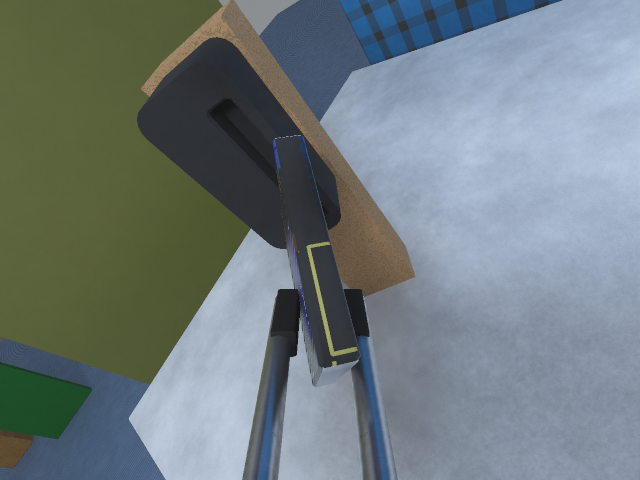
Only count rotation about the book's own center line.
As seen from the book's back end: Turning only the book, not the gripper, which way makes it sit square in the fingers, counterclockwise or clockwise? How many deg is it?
counterclockwise, 2°
